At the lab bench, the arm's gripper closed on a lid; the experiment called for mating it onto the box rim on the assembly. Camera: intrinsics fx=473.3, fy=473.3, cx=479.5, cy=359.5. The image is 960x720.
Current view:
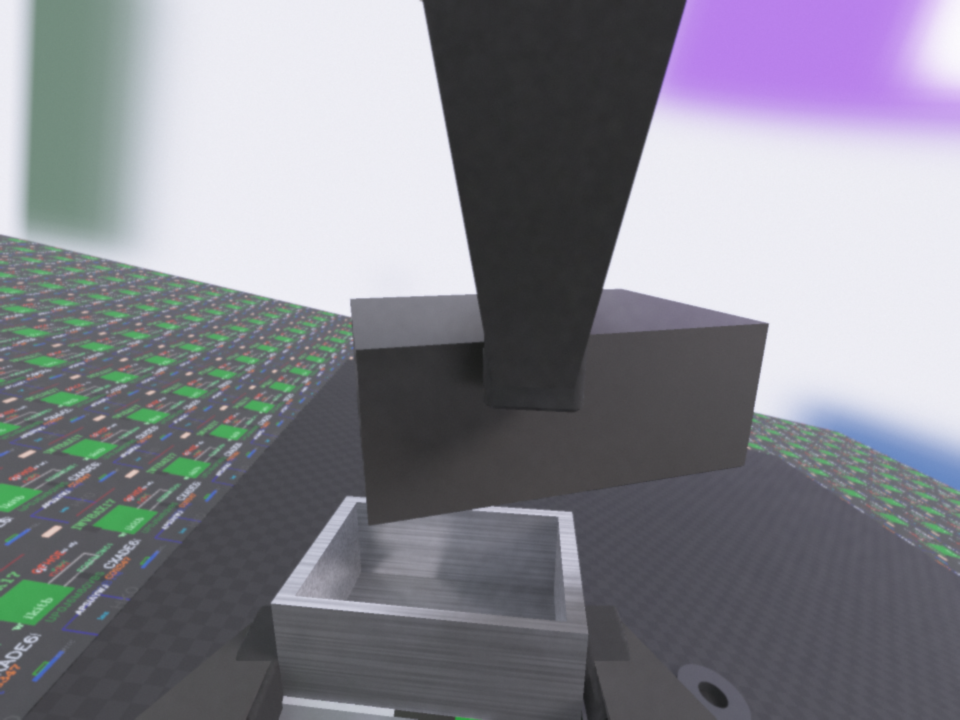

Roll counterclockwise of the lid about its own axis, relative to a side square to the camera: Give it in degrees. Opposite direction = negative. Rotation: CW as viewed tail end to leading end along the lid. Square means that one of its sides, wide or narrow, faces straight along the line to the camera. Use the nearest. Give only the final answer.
22
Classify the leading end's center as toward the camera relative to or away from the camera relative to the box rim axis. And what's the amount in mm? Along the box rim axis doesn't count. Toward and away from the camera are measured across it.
Toward, 1.1 mm
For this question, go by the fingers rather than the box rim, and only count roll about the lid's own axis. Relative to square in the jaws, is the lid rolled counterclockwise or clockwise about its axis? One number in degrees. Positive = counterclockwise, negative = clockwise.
22
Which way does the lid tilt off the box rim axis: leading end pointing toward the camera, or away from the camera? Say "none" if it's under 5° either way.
none
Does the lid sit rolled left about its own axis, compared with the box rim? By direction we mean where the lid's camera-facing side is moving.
No
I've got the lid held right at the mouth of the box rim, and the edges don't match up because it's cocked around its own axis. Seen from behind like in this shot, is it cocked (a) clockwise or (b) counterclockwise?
b
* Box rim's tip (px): [443, 551]
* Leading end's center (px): [527, 436]
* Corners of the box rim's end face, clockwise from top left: [346, 496], [571, 512], [588, 633], [270, 603]
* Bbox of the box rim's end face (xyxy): [270, 496, 588, 633]
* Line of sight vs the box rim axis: 53°
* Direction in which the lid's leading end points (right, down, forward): [0.00, 0.96, 0.28]
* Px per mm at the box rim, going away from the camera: 3.9
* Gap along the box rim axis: 21.9 mm
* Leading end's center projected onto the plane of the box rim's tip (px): [522, 556]
